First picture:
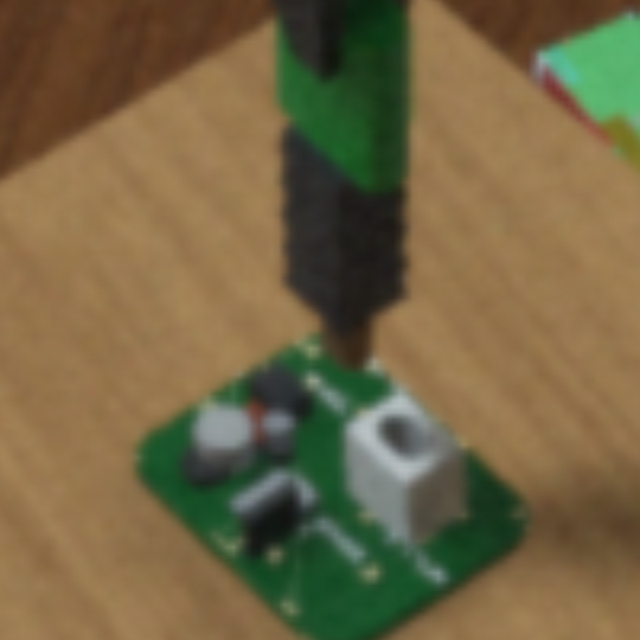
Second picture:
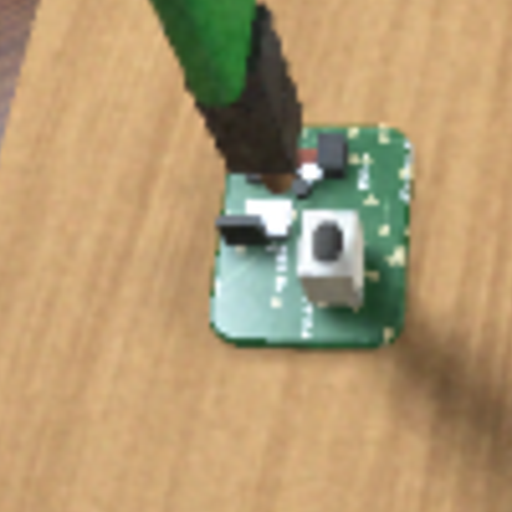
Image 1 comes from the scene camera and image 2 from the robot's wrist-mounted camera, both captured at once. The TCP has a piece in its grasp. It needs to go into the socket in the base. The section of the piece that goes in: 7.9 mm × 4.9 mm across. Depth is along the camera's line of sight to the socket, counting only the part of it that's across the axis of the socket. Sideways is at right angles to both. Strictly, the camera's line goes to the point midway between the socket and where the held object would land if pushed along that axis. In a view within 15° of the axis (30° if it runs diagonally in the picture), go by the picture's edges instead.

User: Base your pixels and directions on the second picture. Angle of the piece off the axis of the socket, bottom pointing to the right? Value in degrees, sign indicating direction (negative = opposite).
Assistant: 1.2
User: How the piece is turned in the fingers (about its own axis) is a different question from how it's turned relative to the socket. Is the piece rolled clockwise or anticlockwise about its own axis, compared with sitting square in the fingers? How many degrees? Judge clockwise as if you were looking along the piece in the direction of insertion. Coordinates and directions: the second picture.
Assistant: 0.0 deg
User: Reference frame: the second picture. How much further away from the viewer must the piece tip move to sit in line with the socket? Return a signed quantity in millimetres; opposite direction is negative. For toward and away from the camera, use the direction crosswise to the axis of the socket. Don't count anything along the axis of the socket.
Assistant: -5.8
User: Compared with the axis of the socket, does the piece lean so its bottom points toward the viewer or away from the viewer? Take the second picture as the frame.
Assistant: away
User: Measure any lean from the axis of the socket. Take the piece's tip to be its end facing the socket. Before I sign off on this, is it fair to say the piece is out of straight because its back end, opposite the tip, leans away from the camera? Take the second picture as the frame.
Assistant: No
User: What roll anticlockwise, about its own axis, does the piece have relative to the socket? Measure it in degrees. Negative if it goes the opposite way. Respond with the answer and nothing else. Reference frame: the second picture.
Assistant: 0.0
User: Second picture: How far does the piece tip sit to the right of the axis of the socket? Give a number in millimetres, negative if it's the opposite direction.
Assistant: -3.7
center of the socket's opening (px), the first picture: [404, 435]
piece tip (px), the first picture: [346, 351]
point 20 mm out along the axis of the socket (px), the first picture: [400, 333]
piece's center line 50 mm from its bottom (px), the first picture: [342, 84]
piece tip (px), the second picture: [279, 173]
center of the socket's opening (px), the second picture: [326, 242]
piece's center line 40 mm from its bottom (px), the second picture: [226, 41]
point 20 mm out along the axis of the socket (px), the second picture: [309, 188]
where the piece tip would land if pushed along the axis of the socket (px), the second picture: [297, 221]
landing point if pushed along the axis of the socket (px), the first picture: [350, 439]
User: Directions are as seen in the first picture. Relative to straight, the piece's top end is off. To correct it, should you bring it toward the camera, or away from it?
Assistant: away
